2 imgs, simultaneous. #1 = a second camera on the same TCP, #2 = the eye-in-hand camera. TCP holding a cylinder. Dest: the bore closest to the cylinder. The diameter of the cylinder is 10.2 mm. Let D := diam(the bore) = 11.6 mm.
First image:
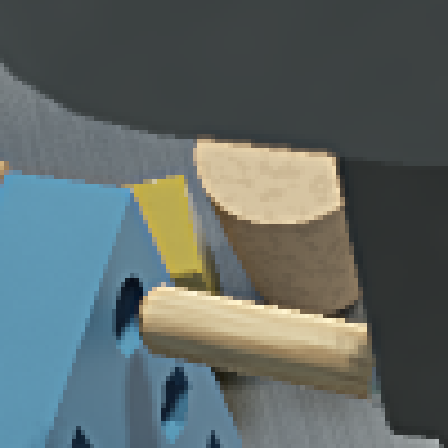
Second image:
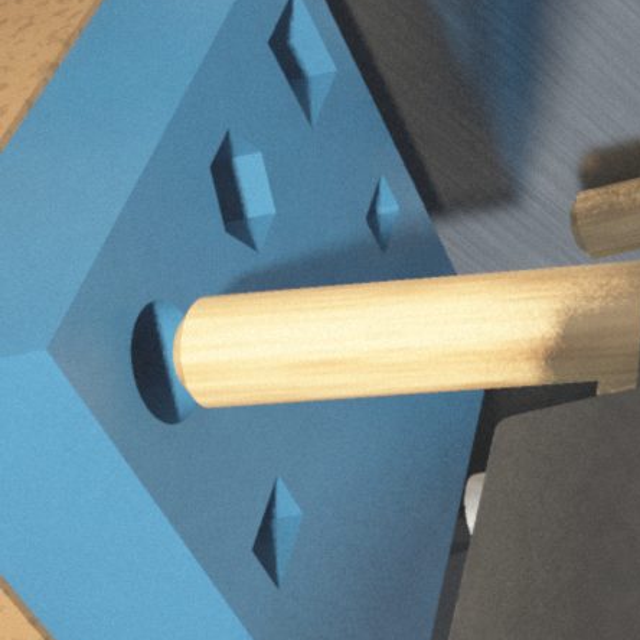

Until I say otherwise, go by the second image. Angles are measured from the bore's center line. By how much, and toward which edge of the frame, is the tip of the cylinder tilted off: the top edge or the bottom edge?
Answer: 5° toward the top edge
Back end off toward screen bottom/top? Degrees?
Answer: Toward screen bottom, 5°
